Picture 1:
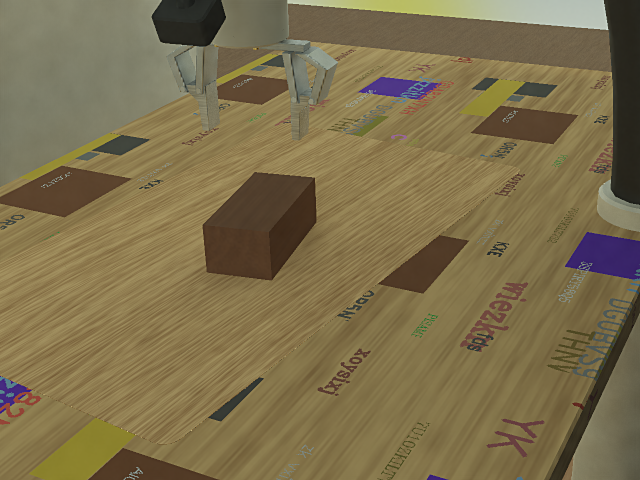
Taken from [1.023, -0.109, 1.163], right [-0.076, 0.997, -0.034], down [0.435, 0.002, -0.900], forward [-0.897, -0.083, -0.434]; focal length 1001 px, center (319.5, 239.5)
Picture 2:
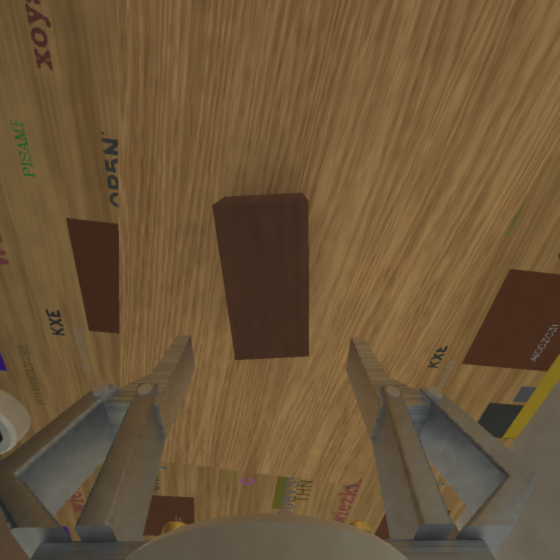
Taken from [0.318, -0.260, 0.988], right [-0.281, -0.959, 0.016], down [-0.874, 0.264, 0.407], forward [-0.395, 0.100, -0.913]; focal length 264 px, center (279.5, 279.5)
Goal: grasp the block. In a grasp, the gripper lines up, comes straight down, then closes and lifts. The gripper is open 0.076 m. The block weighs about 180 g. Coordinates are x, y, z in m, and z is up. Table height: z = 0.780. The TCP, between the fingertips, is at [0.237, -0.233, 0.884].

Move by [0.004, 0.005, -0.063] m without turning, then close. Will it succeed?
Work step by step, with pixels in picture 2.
Open fingertips: [210, 289] and [318, 292]
Their height above the table: 0.041 m
Way in: clear.
The fingers overlap it by 0.003 m from their tips.
Width at the pads: 0.058 m
Once gripped, the pads press on it head-on.
Weight: about 180 g
Center of mass: [267, 278], 0.001 m horizontally from the middle of where it's gripped
The pads can hold that.
Answer: Yes

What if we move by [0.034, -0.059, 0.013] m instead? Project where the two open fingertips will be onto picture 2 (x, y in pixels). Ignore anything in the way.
[293, 266] and [495, 270]

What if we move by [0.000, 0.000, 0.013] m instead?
[184, 371] and [355, 373]

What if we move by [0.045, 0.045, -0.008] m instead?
[68, 290] and [232, 293]

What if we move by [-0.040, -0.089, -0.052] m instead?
[357, 316] and [465, 318]

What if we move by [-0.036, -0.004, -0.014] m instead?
[231, 382] and [359, 383]

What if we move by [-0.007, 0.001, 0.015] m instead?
[187, 387] and [357, 388]

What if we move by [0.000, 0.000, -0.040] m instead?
[211, 309] and [332, 312]
